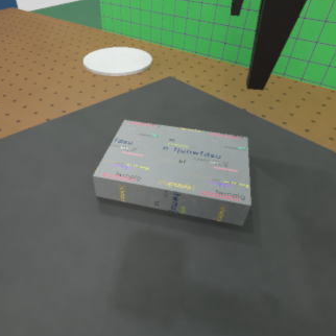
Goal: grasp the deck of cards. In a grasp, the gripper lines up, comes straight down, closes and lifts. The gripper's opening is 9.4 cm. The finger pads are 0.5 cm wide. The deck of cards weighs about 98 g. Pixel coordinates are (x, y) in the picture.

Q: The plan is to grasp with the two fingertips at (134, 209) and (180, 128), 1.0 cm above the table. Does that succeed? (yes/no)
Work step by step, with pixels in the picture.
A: Way in: clear.
The fingers overlap it by 0.9 cm from their tips.
Width at the pads: 6.8 cm
Once gripped, the pads press on it about 10° from head-on.
Weight: about 98 g
Center of mass: (175, 165), 1.0 cm horizontally from the middle of where it's gripped
The pads can hold that.
Answer: yes
